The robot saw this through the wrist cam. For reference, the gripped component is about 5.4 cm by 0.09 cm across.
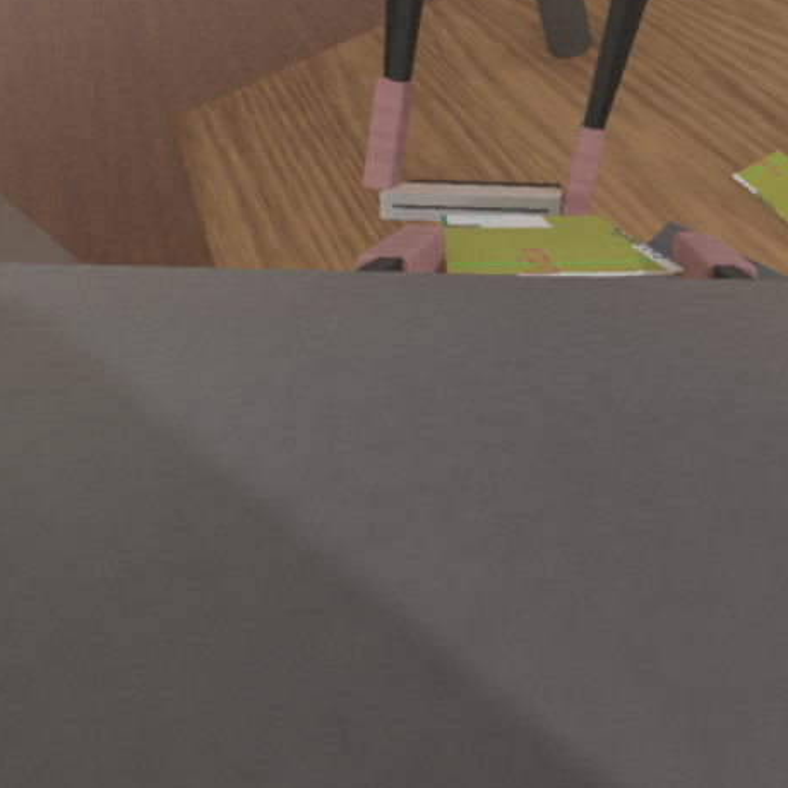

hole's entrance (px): [471, 208]
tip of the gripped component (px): [521, 216]
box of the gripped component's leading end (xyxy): [444, 215, 593, 217]
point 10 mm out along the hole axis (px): [467, 212]
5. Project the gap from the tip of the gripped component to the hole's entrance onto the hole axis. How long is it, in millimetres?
Unclear when looking along the axis: roughly 0 to 21 mm. A look from the side would help.
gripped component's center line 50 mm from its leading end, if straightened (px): [510, 242]
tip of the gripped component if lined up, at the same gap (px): [468, 211]
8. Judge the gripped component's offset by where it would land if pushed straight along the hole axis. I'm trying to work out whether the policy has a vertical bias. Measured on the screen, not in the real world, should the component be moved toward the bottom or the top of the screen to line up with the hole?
Top
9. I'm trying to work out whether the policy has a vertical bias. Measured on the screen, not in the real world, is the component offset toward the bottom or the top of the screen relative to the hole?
Bottom
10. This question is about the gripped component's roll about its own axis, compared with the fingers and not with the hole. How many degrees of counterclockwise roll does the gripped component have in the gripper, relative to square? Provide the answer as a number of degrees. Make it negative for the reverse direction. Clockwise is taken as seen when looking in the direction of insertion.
0.0
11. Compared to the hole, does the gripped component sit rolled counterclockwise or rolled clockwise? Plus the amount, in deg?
0.0°
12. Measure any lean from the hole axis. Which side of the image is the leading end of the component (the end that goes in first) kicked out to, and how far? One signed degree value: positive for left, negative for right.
11.0°
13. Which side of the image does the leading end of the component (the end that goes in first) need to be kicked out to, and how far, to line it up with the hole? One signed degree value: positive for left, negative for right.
-11.0°
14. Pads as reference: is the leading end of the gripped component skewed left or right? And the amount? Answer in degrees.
left, 11.0°
